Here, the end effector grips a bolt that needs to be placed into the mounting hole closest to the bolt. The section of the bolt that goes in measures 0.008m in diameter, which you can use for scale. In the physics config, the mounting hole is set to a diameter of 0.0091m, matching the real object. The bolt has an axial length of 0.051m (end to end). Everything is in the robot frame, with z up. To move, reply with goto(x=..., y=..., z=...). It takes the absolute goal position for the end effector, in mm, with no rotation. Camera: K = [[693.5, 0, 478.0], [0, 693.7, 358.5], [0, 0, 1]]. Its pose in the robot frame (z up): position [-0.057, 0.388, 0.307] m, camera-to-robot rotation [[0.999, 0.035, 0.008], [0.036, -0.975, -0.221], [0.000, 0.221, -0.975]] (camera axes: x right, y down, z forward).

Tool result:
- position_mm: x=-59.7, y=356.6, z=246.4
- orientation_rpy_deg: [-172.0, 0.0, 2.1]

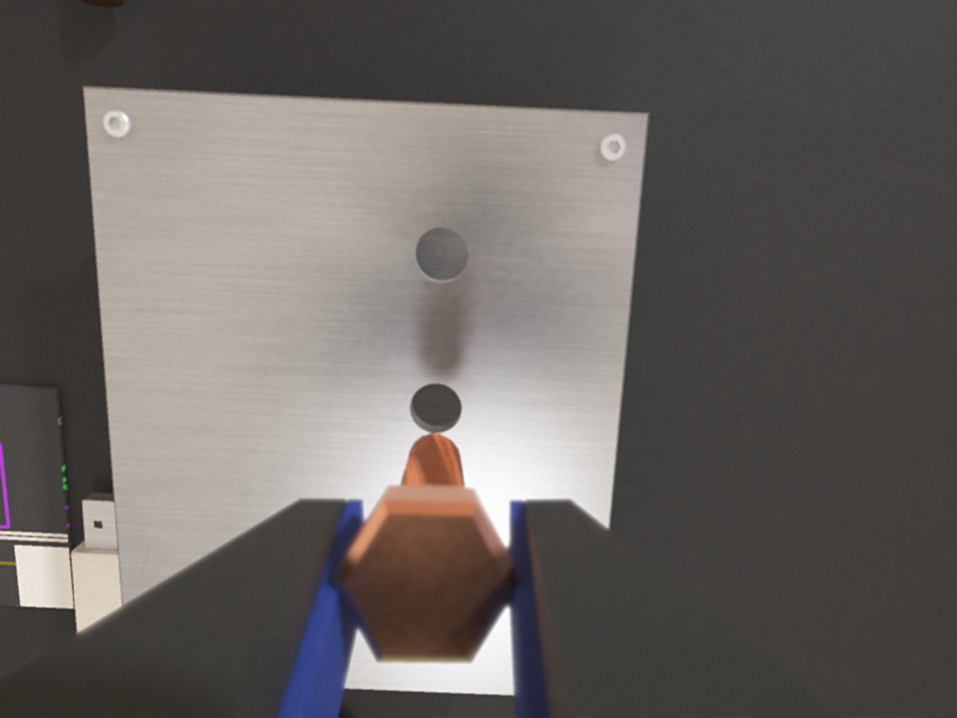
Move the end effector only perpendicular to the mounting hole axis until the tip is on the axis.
goto(x=-60.7, y=358.7, z=246.4)

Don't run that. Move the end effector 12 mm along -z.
goto(x=-59.7, y=356.6, z=234.4)
